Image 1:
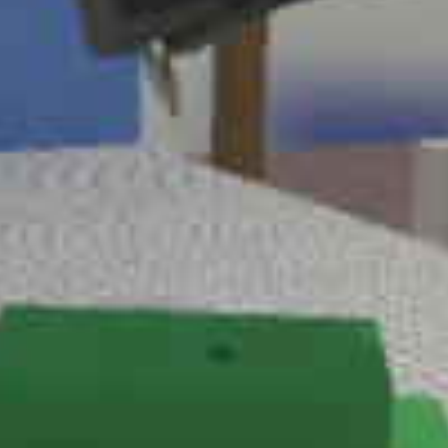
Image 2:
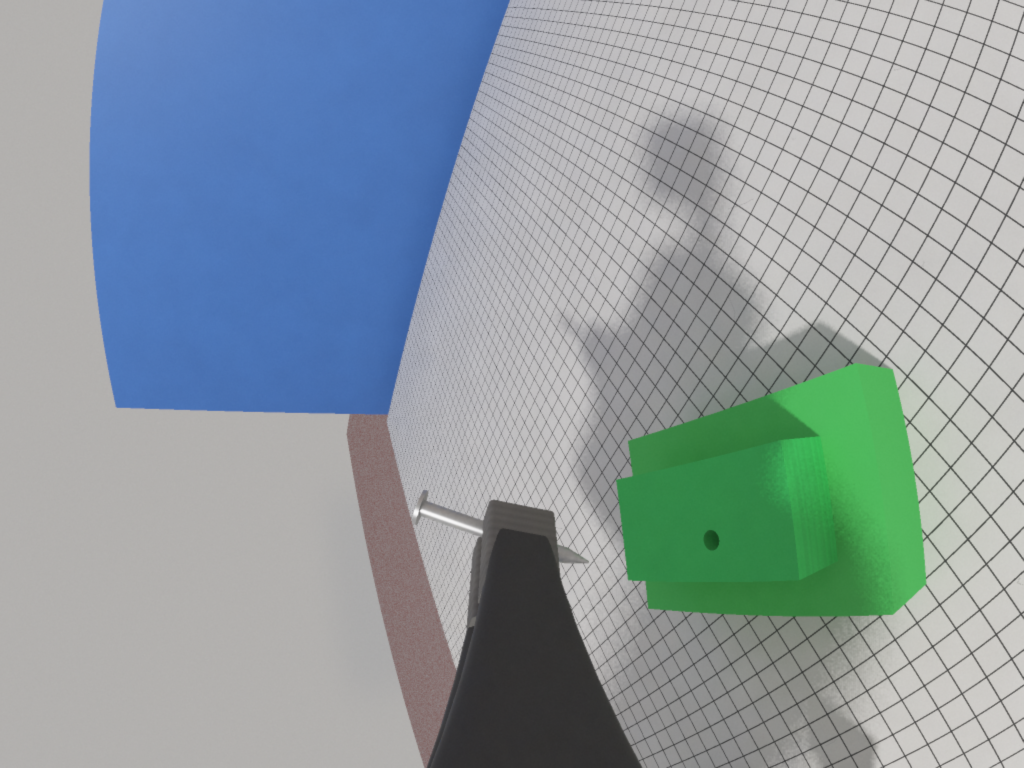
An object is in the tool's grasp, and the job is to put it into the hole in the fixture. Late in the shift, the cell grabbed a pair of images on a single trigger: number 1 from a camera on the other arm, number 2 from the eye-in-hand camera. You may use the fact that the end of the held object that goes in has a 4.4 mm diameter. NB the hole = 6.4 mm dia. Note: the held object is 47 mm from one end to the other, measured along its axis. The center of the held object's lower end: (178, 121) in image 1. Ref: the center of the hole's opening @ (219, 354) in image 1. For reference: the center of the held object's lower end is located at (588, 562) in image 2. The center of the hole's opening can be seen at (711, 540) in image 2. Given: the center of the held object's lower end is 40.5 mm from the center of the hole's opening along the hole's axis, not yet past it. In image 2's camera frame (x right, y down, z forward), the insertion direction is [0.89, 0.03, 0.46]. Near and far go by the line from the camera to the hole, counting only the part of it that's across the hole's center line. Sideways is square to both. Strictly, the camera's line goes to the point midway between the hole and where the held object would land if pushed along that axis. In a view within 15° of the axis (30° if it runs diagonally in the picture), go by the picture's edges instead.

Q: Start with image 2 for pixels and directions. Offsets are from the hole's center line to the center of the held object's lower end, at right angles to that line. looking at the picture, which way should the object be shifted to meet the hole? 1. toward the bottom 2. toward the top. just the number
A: 1
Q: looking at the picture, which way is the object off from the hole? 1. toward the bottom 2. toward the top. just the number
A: 2
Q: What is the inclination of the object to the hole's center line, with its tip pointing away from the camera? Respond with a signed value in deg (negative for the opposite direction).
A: -21
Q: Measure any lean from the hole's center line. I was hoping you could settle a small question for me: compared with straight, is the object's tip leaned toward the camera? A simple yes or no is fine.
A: Yes
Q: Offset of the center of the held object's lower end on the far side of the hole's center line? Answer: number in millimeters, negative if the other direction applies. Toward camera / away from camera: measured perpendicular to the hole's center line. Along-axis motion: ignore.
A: 8
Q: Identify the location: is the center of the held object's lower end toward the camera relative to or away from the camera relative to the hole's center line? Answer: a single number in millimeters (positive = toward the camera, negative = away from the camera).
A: -8
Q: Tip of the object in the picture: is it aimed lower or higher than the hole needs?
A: lower
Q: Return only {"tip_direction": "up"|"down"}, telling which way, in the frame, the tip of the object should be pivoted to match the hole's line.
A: {"tip_direction": "up"}
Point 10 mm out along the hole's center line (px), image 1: (221, 300)
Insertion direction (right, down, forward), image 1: [-0.06, 0.93, 0.35]
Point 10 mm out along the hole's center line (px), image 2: (689, 545)
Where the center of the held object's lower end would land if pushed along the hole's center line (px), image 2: (693, 539)
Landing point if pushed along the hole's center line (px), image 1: (176, 351)
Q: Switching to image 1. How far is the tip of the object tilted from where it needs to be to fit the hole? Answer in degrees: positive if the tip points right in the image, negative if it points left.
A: +20°
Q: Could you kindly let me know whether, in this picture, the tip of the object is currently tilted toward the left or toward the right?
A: The tip is tilted toward the right.
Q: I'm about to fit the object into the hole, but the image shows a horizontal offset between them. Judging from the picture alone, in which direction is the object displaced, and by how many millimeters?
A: Left, 8 mm.
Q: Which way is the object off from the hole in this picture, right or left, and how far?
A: Left, 8 mm
